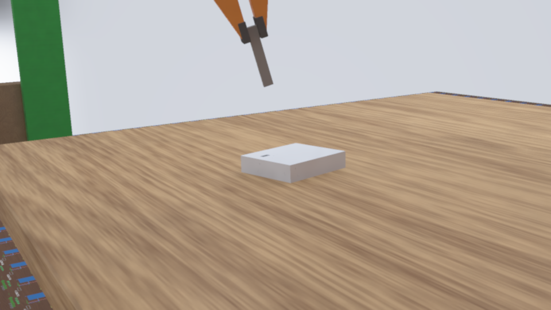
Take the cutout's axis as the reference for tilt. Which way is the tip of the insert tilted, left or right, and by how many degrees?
Right, 13.8 degrees
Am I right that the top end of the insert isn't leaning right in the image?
Yes
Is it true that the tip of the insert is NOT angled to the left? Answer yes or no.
yes
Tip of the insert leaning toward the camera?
No
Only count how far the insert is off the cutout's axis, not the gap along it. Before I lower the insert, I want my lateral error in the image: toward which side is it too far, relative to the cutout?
The right.
